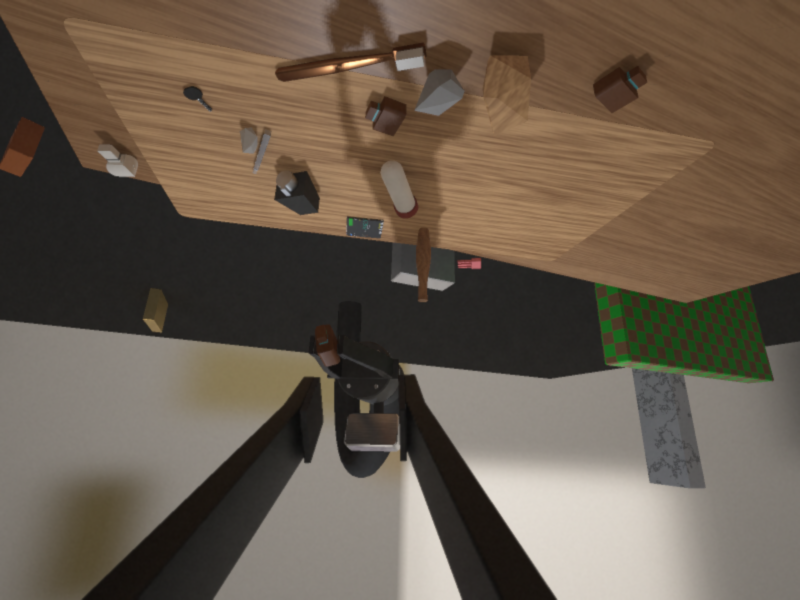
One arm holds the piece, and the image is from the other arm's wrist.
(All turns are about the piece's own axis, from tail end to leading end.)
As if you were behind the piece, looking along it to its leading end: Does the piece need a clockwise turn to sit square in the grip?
no
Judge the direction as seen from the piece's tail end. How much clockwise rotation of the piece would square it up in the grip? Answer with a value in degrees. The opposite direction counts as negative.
-19
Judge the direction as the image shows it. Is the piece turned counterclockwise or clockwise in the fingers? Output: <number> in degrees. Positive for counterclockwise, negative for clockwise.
19
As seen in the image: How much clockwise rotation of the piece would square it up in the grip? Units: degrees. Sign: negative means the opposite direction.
19
